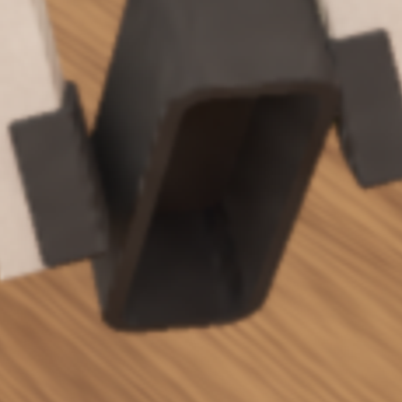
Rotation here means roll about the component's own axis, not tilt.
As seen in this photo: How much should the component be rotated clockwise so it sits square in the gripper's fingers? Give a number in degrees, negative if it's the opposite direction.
-18.3
